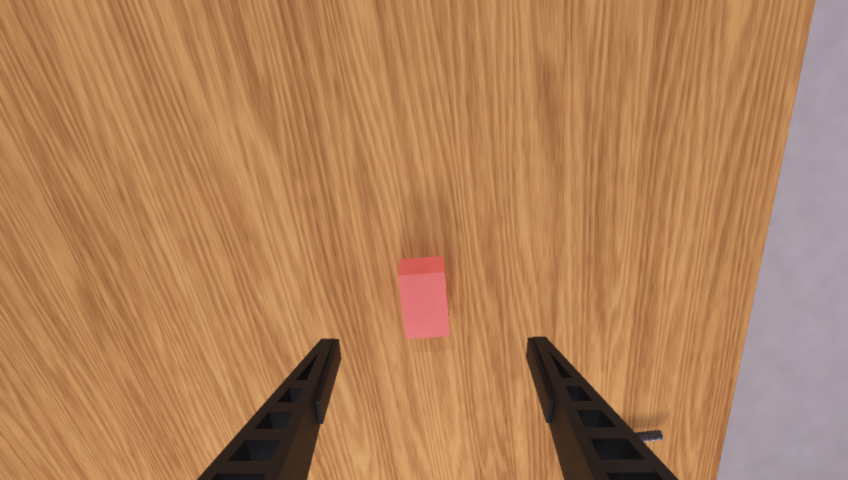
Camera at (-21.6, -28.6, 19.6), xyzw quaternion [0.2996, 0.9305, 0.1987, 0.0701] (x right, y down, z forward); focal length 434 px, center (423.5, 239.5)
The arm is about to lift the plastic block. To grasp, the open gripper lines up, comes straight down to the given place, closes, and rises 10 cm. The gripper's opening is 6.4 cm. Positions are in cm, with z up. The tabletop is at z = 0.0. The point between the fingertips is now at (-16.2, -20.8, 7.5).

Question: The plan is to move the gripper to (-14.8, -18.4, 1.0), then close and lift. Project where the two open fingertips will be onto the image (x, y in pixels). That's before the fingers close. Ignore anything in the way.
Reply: (373, 310) and (500, 309)

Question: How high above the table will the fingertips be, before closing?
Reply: 1.0 cm

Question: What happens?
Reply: It's held firmly, and lifts cleanly.

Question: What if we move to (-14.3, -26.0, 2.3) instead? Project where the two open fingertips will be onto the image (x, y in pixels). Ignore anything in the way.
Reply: (249, 210) and (399, 208)

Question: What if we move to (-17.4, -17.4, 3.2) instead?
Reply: (426, 324) and (567, 323)

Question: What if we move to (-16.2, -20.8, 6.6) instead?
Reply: (345, 332) and (521, 330)

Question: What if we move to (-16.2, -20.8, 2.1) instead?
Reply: (362, 272) and (502, 271)
